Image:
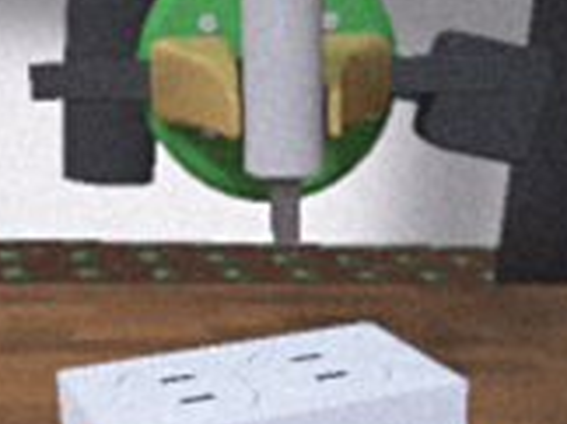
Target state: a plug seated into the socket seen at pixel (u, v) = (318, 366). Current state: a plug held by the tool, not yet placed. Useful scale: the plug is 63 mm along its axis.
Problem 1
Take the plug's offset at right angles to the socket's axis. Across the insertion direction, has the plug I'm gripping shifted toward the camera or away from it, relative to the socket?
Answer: It has shifted away from the camera.
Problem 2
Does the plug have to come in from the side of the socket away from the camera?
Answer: Yes
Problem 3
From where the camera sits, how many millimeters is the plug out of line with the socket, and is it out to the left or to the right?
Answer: 7.3 mm, to the left
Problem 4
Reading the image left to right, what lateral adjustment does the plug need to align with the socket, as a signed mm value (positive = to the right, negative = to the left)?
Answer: +7.3 mm
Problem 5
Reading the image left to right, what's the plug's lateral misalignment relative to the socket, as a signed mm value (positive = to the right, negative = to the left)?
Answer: -7.3 mm
